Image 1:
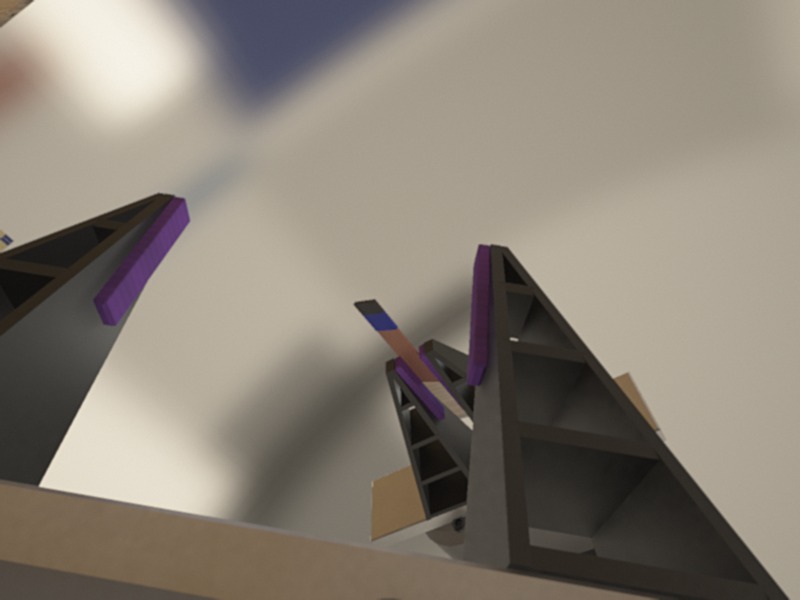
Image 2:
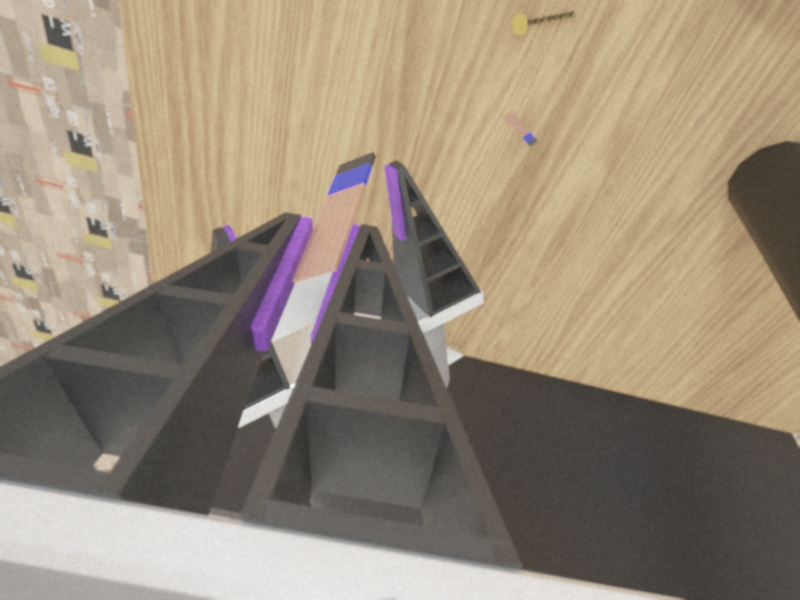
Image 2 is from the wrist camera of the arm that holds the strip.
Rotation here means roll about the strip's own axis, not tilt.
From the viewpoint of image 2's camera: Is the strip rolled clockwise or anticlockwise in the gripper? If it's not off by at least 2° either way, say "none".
anticlockwise
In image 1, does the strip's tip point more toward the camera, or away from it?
toward
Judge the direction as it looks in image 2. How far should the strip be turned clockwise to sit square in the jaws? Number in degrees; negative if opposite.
31
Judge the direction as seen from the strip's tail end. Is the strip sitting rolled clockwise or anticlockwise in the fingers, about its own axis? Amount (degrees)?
anticlockwise, 31°
